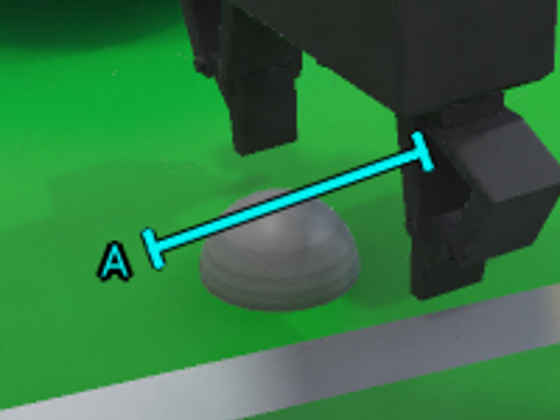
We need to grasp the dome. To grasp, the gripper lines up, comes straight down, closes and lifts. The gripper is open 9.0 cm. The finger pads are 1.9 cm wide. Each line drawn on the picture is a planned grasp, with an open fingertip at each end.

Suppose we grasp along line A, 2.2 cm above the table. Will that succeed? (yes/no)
no
